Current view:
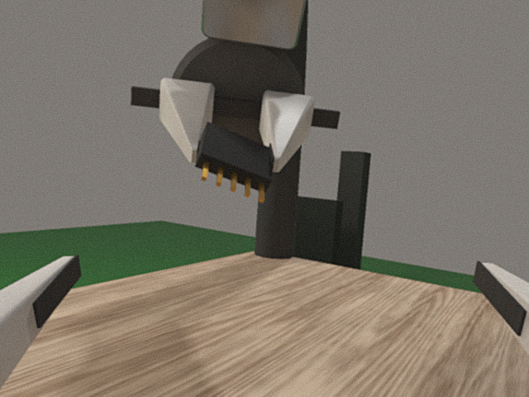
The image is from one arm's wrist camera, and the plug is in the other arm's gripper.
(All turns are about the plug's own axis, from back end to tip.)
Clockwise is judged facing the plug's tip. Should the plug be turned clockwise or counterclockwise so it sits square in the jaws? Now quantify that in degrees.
18° counterclockwise

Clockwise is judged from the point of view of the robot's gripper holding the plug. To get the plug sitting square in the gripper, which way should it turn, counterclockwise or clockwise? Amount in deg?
18° clockwise

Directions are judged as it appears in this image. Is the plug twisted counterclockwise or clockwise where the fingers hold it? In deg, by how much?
18° clockwise

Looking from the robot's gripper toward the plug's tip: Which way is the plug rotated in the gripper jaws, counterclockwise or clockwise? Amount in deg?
18° counterclockwise
